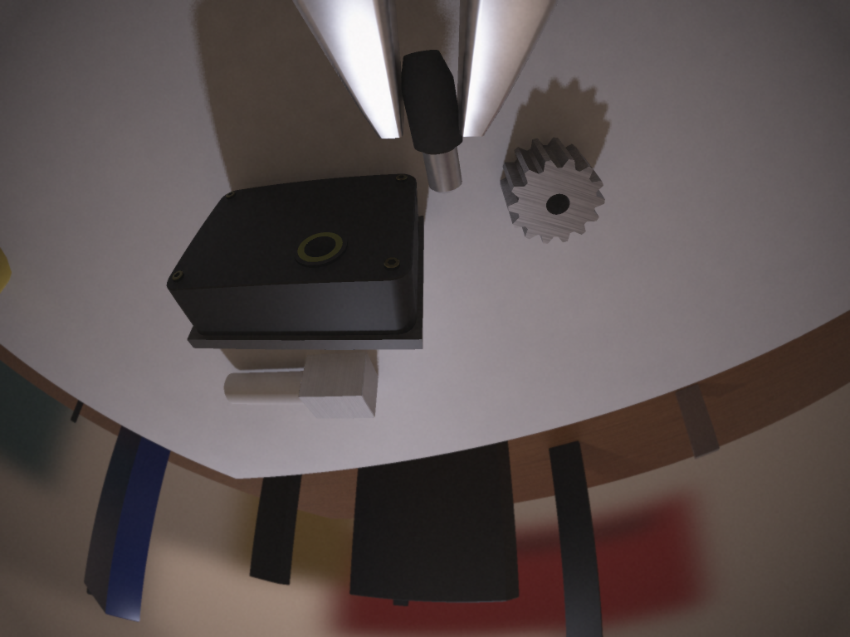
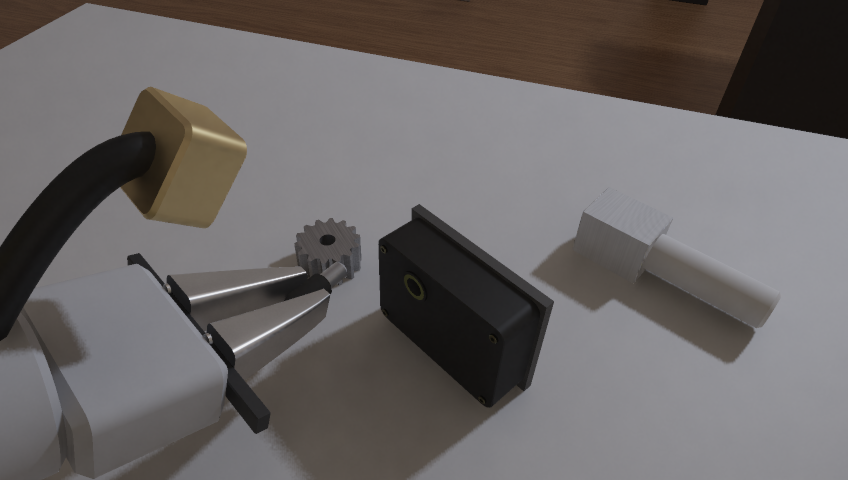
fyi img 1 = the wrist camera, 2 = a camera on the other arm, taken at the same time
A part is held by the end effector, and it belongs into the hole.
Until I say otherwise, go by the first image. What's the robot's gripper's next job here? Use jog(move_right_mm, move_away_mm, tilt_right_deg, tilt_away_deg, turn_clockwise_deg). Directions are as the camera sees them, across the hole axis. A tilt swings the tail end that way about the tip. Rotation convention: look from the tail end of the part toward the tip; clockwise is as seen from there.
jog(-38.1, -0.1, 8, -2, 0)
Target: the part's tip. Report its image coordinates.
(446, 187)
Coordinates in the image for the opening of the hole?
(319, 246)
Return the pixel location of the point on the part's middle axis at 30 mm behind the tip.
(427, 84)
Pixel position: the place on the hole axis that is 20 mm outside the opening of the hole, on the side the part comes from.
(304, 189)
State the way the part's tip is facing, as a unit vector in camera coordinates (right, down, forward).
[0.18, 0.63, 0.75]
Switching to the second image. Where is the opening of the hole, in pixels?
(413, 287)
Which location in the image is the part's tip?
(342, 268)
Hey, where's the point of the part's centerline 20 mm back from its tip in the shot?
(313, 291)
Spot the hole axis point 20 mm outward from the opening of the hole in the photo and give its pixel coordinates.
(381, 308)
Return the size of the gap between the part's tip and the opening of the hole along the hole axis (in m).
0.0143 m
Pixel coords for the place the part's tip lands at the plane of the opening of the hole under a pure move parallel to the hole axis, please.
(364, 254)
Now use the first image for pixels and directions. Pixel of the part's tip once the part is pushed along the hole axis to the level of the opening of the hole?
(446, 228)
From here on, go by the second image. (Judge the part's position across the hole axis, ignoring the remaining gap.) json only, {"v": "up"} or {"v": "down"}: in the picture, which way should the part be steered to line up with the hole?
{"v": "down"}
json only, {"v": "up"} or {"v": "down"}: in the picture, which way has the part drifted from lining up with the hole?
{"v": "up"}
